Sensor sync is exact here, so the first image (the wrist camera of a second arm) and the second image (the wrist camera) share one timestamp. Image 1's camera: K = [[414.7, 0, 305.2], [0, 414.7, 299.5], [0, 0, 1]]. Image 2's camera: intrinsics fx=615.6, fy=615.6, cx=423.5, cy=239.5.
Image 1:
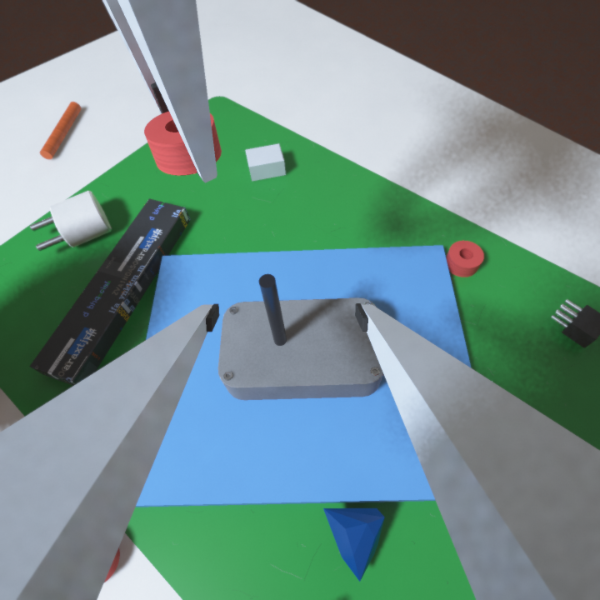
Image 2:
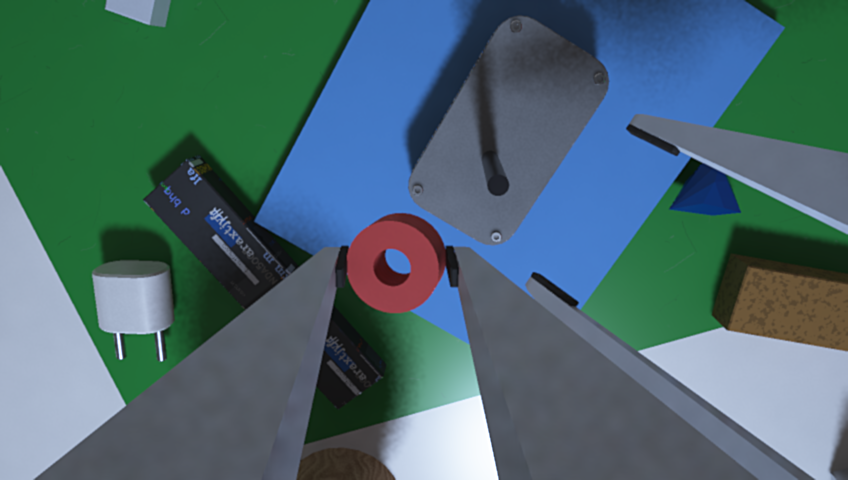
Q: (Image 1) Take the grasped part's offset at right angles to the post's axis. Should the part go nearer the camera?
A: Yes
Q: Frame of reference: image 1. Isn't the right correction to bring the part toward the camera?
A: Yes
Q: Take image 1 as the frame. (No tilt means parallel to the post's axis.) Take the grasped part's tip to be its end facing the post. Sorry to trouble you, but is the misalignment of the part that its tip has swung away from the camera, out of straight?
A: No
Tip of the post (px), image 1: (267,280)
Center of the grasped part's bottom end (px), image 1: (189,156)
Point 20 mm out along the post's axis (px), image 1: (260,248)
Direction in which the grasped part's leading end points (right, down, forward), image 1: [0.07, 0.63, 0.78]
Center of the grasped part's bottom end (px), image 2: (402,256)
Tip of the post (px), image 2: (498,185)
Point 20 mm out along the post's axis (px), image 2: (502,199)
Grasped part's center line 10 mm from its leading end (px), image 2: (392,267)
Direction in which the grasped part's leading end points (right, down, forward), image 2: [0.20, -0.21, 0.96]
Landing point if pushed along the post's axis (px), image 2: (416,210)
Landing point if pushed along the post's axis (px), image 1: (221,248)
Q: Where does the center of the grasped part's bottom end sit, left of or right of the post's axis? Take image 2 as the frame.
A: Left
